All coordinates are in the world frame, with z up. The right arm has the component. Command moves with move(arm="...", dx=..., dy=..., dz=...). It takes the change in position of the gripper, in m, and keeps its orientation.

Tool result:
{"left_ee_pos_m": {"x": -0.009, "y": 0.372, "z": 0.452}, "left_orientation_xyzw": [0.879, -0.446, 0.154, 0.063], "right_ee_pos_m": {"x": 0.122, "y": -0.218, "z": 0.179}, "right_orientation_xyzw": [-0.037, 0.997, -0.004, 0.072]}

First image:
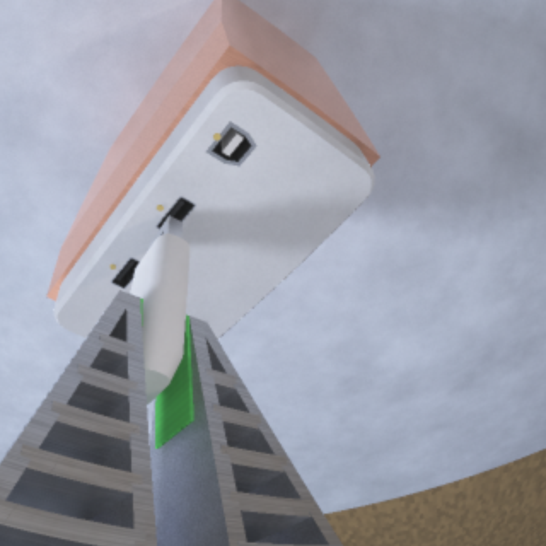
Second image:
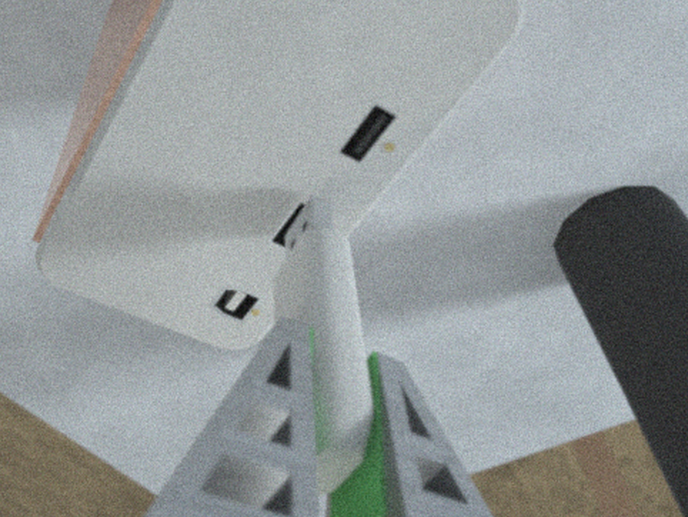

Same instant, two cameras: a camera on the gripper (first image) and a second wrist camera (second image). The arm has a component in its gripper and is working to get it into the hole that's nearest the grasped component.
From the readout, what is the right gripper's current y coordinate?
-0.218
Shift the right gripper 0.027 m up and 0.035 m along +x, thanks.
move(arm="right", dx=0.035, dy=0.000, dz=0.027)
